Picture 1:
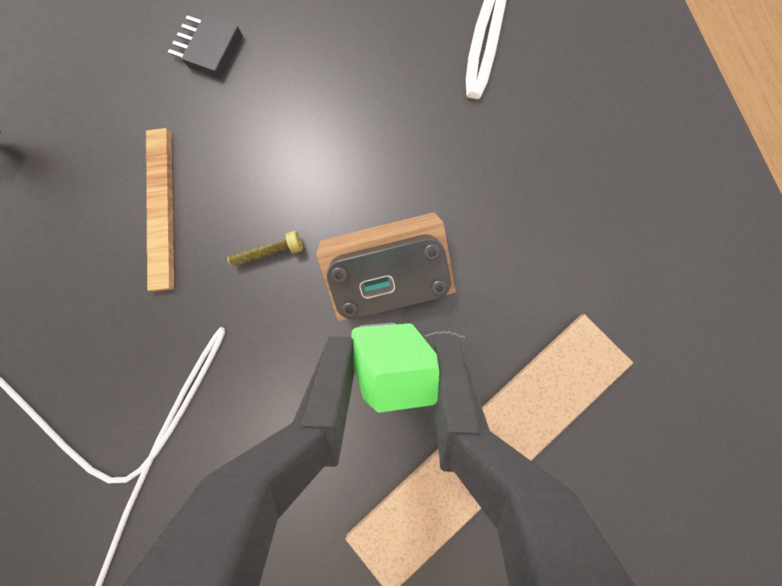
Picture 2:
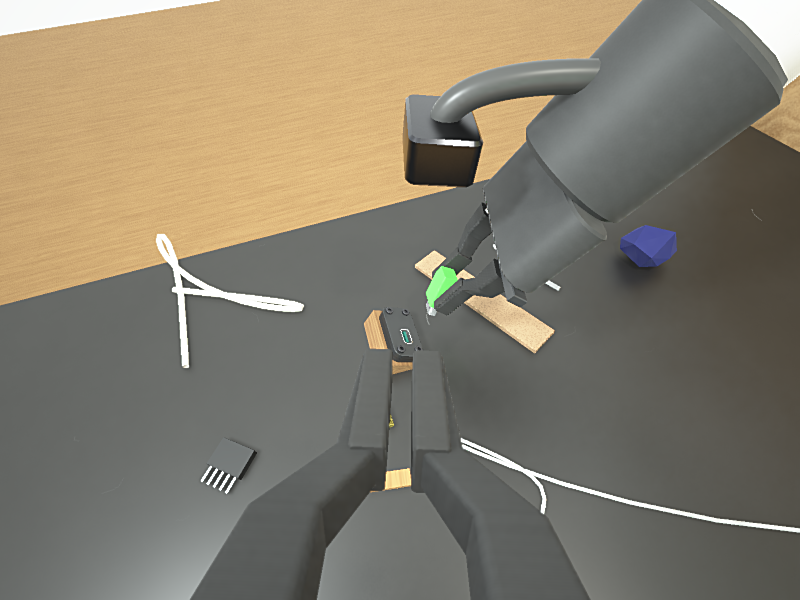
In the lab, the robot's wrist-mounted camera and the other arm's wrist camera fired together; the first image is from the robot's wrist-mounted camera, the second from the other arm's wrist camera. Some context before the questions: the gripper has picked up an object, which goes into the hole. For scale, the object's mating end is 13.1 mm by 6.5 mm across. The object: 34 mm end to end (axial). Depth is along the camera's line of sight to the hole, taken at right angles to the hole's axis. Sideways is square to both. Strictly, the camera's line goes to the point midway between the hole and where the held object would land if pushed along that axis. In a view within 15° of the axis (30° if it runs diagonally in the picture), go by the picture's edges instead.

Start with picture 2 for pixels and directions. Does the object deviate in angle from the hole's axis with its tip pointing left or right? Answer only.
right

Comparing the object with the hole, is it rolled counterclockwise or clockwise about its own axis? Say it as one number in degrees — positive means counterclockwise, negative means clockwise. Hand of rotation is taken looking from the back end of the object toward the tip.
-15

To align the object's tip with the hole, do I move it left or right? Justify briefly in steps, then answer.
Tip at [430, 310], hole at [406, 336]
Gap along the axis ≈ 35.0 mm
Pushed straight in, it lands at [410, 338]
Its miss has a component of 4.3 px right
Scale that way ≈ 1.25 px/mm
Offset = 4.3 / 1.25 = 3.4 mm
Answer: left

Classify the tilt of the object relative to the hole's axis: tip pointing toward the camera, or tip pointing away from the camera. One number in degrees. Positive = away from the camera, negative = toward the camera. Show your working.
Tip at [430, 310]
30 mm back along its center line: [447, 277]
If it were straight, that would be at [450, 282]
The difference has a component of 3.1 px away from the camera
At about 0.78 px/mm, that's 3.1 / 0.78 = 4.0 mm
Its back end leans asin(4.0 / 30) = 8° that way, so its tip points toward the camera
Answer: -8

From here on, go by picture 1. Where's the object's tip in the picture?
[377, 333]

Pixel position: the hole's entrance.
[377, 287]

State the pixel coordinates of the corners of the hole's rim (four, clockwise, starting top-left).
[359, 283], [391, 275], [395, 290], [363, 298]

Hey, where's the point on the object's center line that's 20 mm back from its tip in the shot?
[392, 362]

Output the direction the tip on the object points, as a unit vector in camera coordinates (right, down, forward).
[-0.24, -0.29, 0.93]

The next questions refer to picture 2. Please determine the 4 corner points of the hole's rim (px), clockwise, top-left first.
[400, 329], [407, 329], [412, 343], [404, 342]

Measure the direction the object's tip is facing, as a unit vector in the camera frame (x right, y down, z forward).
[-0.35, 0.78, 0.51]

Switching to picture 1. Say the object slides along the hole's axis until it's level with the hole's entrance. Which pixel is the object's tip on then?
[374, 294]

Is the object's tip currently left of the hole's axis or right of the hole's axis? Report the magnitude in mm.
1.2 mm left

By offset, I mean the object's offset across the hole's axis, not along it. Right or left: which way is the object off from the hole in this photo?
It's off to the left.

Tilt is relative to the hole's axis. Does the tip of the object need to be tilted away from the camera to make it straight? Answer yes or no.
no
